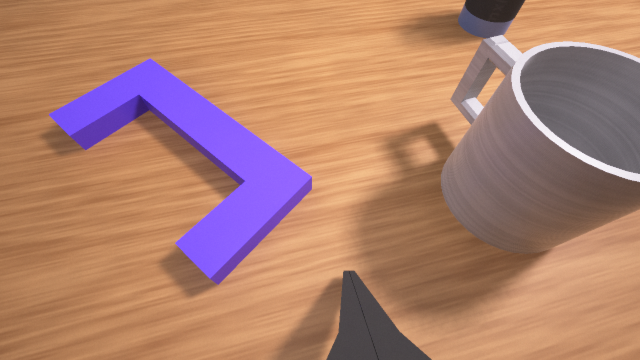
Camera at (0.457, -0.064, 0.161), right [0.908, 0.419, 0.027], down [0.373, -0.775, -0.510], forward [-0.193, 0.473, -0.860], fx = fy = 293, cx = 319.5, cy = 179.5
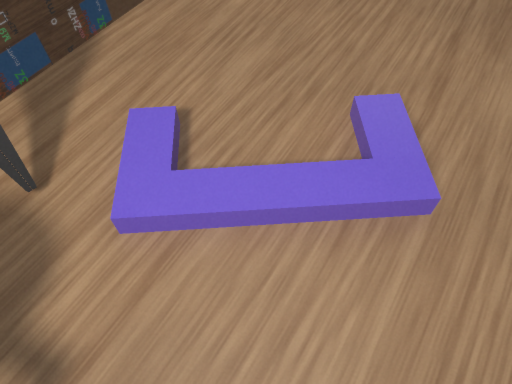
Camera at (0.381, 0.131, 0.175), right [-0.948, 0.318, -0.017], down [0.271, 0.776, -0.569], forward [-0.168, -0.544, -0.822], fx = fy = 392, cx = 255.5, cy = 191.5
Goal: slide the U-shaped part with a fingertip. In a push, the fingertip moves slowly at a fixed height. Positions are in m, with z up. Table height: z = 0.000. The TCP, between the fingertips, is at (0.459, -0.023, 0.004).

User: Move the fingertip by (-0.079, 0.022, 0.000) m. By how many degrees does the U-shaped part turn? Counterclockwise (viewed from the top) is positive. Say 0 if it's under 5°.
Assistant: 0

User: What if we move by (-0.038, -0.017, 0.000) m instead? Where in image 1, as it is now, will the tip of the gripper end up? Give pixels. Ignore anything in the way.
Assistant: (268, 273)
